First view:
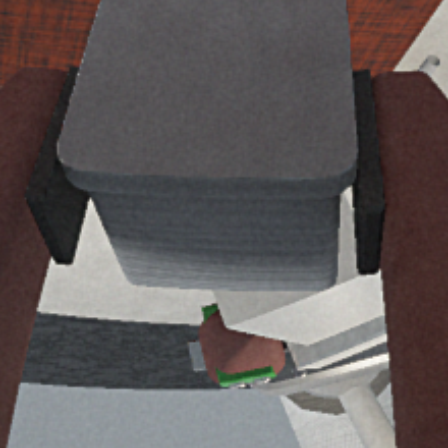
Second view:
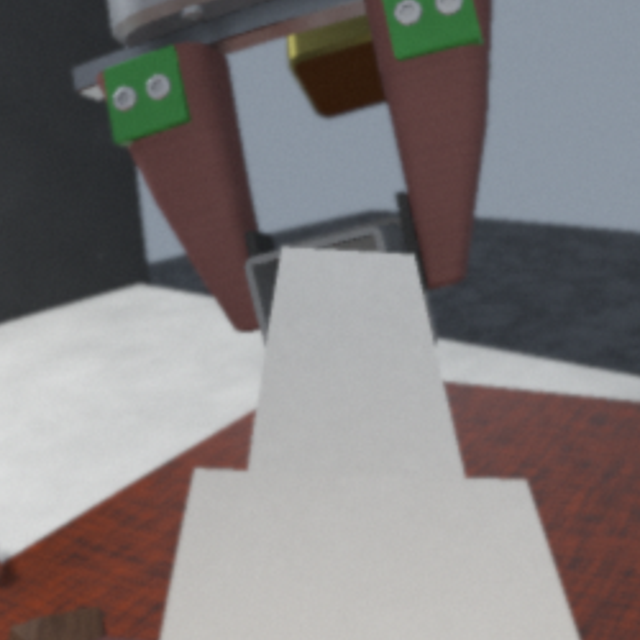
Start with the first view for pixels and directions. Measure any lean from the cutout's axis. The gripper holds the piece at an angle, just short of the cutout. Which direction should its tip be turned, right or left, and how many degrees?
Right, 11 degrees
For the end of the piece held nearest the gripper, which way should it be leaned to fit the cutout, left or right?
left
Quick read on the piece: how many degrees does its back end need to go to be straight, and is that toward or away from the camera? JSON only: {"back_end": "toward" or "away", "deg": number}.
{"back_end": "toward", "deg": 18}
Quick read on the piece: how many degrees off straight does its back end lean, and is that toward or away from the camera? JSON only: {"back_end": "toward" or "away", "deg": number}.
{"back_end": "away", "deg": 18}
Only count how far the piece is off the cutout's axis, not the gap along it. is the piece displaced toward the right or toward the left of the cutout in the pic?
toward the right
